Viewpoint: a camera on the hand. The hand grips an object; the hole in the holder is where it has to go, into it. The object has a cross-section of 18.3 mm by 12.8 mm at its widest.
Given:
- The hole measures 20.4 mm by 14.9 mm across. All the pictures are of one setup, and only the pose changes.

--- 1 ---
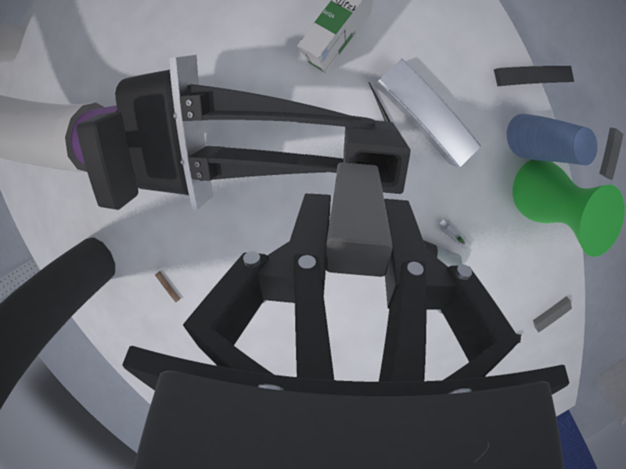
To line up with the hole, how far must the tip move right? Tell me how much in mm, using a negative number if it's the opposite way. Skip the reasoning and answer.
9.7

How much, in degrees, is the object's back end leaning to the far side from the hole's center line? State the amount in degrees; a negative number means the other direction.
-2

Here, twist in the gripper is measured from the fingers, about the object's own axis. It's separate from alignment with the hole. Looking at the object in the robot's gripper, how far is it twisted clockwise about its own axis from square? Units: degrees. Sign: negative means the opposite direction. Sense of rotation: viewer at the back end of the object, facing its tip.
0
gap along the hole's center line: 7.3 mm

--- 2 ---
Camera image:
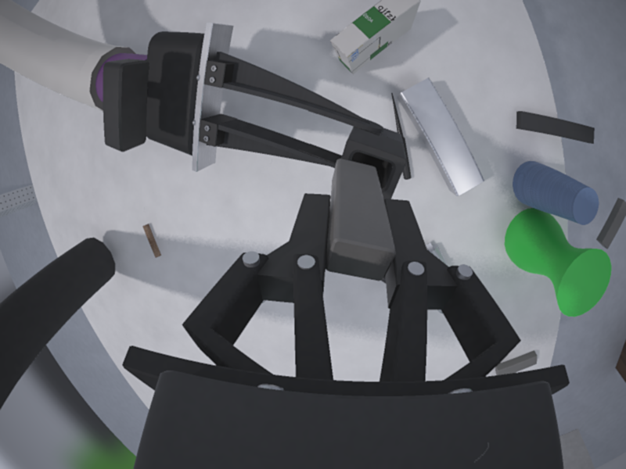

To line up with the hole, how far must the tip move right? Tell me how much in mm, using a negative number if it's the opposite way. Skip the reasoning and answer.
7.0

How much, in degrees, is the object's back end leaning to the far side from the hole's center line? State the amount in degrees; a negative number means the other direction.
1

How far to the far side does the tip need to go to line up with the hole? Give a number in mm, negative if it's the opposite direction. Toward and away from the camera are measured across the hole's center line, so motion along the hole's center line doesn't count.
1.2

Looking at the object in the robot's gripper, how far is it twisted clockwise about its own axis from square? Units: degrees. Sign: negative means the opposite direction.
10
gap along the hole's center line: 11.3 mm
